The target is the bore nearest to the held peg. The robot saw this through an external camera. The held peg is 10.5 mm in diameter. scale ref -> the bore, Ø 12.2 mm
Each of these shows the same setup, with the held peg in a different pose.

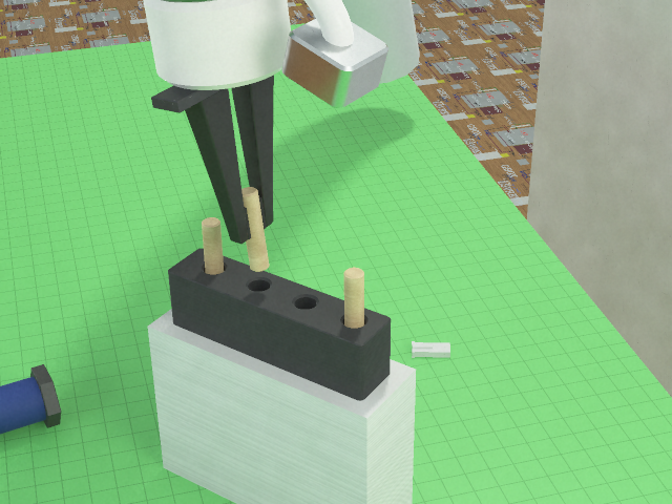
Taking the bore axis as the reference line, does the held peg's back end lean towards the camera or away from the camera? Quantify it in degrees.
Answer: Away, 4°

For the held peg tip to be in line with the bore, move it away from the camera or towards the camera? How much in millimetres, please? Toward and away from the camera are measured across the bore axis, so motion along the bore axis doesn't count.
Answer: Away, 5.8 mm
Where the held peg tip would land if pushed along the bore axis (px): (261, 289)
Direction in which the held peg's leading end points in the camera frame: [0.11, 0.87, 0.47]

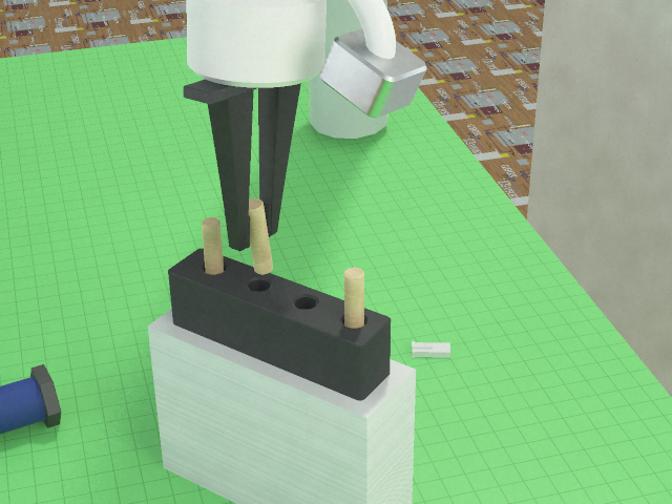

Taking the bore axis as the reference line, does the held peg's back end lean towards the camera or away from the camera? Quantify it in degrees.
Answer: Towards, 10°

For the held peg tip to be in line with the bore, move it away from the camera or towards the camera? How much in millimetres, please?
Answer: Away, 2.0 mm
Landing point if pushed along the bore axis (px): (264, 285)
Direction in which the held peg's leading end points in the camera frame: [0.08, 0.74, 0.67]

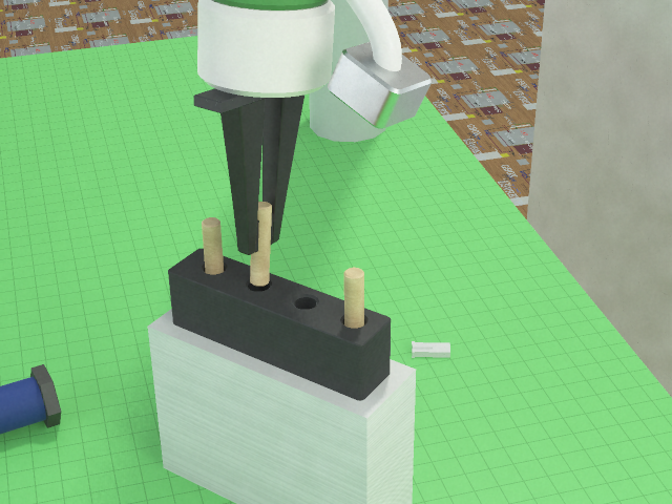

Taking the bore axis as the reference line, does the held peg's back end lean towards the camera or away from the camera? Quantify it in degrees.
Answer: Away, 8°

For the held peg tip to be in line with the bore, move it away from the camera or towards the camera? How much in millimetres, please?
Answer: 0.0 mm
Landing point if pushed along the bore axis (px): (259, 284)
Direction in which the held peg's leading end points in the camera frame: [-0.06, 0.91, 0.40]

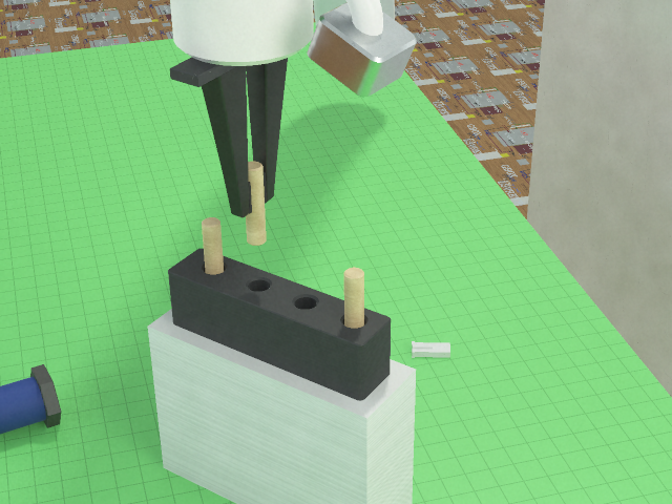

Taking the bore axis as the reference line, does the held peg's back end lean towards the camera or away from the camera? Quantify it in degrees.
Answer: 0°

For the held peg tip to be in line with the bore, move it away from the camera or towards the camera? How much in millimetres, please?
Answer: 0.0 mm
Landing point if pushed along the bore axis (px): (258, 284)
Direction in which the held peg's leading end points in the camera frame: [0.01, 0.85, 0.53]

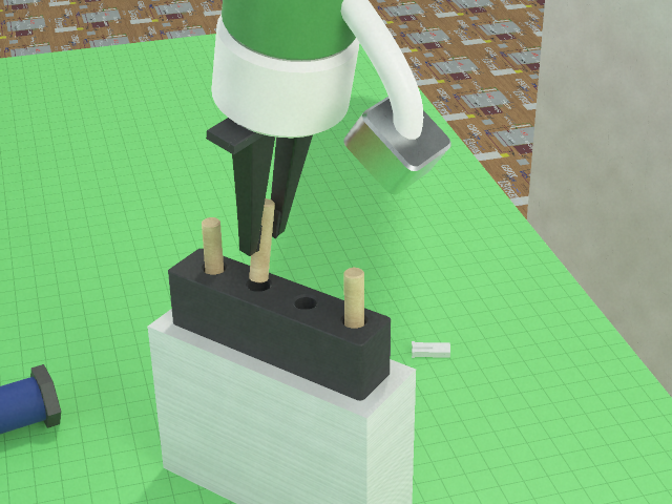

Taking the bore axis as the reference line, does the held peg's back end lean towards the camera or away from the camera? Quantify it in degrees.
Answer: Away, 7°

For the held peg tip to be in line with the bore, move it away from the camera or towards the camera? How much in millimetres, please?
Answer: Towards, 3.4 mm
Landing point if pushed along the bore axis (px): (258, 280)
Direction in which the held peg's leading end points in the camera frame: [-0.10, 0.91, 0.40]

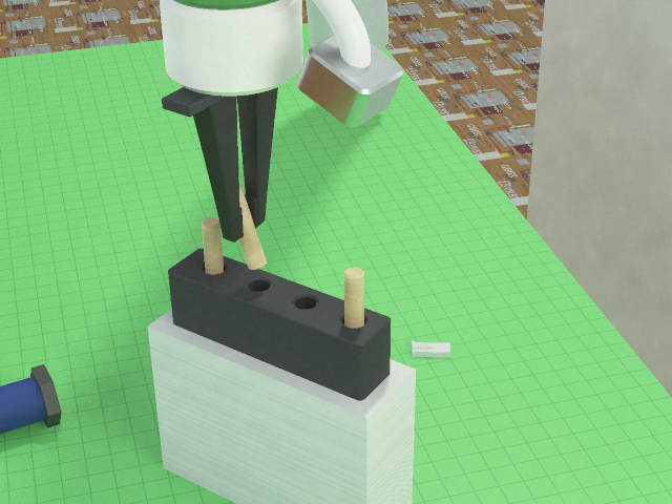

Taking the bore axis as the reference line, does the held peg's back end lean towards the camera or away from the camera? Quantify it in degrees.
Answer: Away, 13°

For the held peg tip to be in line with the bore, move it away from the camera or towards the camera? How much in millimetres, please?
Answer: Away, 1.9 mm
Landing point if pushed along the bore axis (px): (258, 286)
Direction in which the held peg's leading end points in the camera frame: [0.28, 0.90, 0.33]
